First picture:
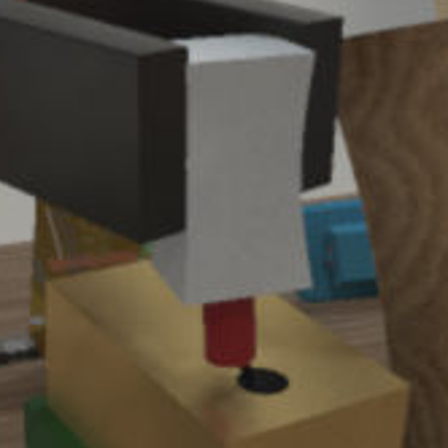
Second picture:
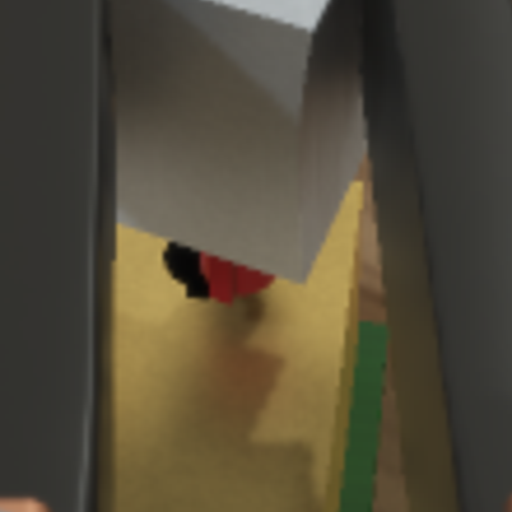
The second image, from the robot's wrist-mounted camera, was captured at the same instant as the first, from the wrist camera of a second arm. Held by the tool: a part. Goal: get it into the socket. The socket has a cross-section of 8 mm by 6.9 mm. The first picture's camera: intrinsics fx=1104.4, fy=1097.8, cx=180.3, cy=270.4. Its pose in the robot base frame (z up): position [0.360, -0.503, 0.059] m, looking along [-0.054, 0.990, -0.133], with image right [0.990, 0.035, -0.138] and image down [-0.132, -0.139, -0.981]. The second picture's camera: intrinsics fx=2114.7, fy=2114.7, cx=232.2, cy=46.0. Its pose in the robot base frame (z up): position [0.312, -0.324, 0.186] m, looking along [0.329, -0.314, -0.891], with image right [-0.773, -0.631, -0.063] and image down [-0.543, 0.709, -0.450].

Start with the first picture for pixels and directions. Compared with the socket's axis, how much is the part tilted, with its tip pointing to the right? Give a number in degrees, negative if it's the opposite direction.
5
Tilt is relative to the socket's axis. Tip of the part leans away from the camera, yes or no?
No
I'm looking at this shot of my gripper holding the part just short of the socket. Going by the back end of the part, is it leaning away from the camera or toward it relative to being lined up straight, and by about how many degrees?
Away from the camera, 4°
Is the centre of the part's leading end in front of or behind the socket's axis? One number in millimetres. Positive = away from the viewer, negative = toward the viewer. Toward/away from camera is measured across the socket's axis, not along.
0.2
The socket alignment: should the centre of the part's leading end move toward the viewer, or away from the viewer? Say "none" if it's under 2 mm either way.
none
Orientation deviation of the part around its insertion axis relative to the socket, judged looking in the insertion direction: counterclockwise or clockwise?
clockwise
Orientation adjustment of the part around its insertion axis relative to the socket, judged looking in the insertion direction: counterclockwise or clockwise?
counterclockwise
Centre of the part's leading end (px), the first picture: (229, 357)
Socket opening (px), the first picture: (262, 381)
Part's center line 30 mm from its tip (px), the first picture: (226, 127)
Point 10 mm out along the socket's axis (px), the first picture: (268, 311)
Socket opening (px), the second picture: (205, 256)
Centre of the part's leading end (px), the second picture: (241, 262)
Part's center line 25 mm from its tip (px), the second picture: (240, 58)
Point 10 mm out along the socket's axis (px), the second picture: (201, 172)
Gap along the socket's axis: 3.0 mm
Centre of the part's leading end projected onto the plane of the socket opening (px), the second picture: (242, 286)
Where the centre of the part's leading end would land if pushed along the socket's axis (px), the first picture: (228, 377)
